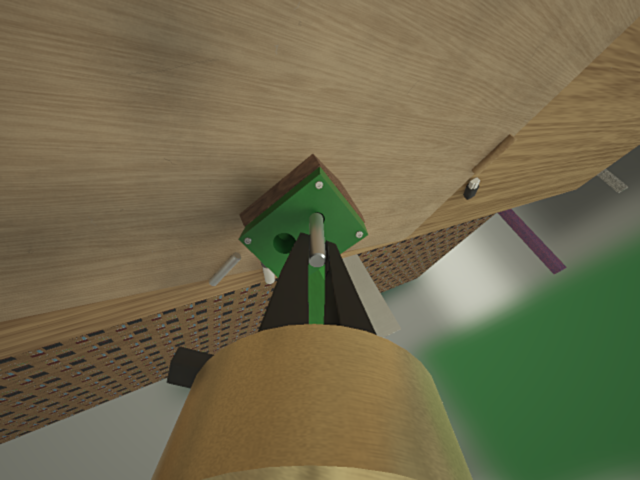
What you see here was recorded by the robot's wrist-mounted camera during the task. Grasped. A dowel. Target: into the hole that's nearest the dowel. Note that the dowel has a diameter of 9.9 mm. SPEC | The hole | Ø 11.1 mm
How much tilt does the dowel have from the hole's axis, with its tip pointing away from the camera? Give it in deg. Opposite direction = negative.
-4.5

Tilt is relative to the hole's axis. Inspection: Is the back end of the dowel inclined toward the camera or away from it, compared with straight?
The back end is inclined 4.5° away from the camera.

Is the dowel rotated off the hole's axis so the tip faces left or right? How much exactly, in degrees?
Left, 0.7°

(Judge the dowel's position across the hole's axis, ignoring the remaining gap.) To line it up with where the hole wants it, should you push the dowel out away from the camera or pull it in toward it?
Push out

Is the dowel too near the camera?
Yes
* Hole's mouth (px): [317, 219]
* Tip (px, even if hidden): [316, 218]
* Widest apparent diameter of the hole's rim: 14 px
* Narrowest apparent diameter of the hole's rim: 13 px
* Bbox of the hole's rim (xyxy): [310, 212, 324, 225]
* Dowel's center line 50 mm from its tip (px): [317, 256]
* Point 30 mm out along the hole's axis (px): [317, 235]
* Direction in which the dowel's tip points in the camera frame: [-0.02, -0.51, 0.86]
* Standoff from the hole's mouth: 0.8 cm
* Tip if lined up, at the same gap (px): [317, 223]
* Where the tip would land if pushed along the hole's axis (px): [316, 214]
